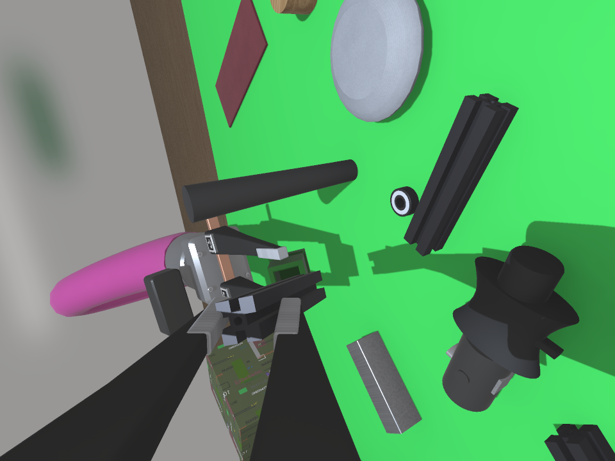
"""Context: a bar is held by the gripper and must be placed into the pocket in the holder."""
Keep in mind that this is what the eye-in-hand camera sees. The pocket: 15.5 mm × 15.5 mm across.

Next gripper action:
Tilt the bar's rear end 19° right and 7° away from the camera, pivoting on its leading end. Move the bar 12.7 mm left and 6.9 mm away from the camera. Then slide it straight in.
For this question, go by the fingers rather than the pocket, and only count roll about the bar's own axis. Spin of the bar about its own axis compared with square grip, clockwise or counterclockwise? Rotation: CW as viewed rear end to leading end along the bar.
counterclockwise
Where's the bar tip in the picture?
[310, 286]
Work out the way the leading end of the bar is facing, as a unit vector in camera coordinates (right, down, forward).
[0.32, 0.00, 0.95]
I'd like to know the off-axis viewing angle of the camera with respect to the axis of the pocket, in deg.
17°
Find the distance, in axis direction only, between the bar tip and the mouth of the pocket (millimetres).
30.0 mm
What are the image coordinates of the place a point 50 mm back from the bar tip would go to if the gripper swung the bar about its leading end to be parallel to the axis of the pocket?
[311, 323]
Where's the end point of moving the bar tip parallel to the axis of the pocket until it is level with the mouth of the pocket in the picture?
[310, 272]
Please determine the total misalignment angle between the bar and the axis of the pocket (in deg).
21°
